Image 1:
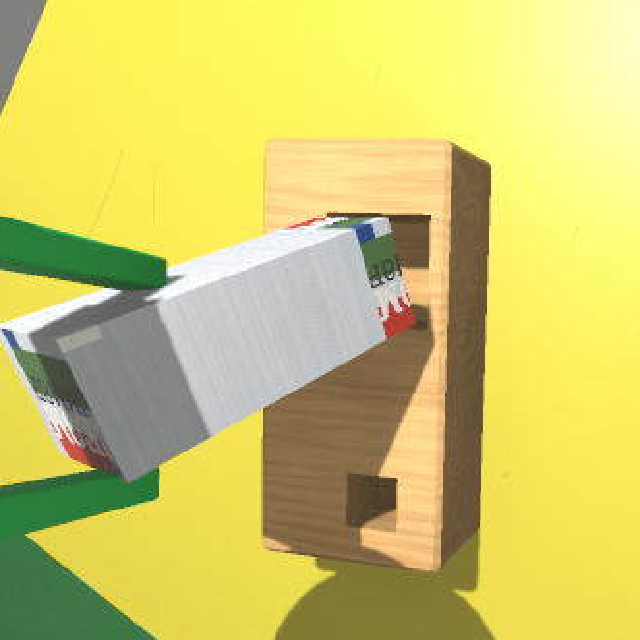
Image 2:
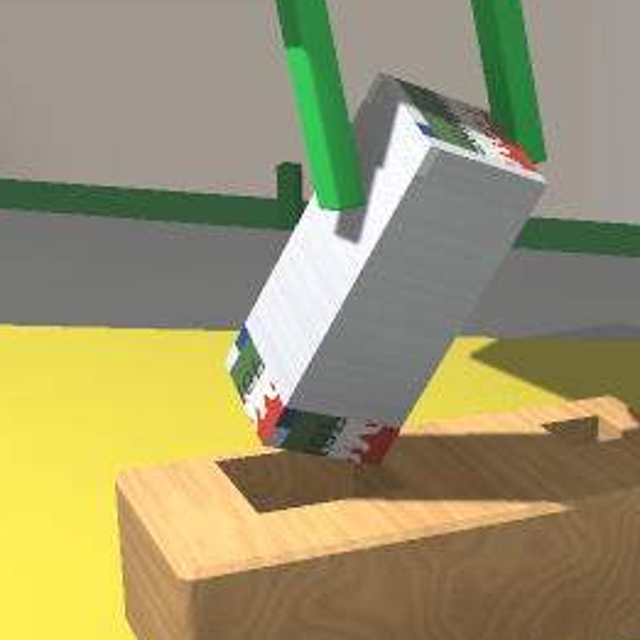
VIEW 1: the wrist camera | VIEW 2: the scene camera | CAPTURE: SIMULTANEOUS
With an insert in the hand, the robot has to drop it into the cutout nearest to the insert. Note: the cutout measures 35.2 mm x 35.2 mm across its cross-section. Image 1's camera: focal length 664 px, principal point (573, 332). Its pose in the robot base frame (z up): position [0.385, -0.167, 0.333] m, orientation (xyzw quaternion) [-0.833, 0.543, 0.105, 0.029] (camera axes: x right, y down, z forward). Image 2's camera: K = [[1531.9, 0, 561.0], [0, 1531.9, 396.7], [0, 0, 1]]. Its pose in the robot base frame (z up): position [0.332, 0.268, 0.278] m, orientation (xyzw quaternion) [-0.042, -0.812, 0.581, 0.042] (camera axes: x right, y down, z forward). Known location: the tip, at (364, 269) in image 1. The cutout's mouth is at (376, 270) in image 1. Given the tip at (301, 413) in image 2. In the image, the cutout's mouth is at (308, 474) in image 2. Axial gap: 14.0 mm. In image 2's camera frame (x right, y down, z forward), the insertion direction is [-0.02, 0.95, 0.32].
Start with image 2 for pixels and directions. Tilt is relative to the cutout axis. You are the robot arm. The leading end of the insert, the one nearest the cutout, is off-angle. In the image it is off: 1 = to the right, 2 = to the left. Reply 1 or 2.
2

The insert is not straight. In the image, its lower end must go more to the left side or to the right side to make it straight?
right

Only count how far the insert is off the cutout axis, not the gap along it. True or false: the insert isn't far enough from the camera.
False

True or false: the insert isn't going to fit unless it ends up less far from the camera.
True

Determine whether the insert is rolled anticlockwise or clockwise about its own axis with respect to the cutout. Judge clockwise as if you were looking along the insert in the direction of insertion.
Anticlockwise

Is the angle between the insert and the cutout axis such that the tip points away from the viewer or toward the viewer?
Away
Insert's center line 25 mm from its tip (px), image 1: (291, 301)
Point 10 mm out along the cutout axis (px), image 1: (359, 269)
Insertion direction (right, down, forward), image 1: [0.21, -0.07, 0.98]
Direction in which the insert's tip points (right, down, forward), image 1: [0.53, -0.40, 0.75]
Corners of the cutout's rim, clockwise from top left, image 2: (214, 461), (353, 440), (407, 488), (258, 514)
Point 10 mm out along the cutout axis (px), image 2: (307, 434)
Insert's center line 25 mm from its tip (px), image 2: (349, 329)
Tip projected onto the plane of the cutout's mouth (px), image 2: (303, 469)
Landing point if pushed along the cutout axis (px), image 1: (388, 271)

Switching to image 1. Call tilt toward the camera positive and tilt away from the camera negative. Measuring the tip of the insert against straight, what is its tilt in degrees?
+21°

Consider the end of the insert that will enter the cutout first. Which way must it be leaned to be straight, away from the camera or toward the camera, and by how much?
Away from the camera, 21°

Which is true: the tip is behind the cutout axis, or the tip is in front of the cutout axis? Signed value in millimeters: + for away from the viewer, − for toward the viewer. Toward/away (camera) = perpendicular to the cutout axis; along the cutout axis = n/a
-3.9

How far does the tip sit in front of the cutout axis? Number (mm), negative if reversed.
+3.9
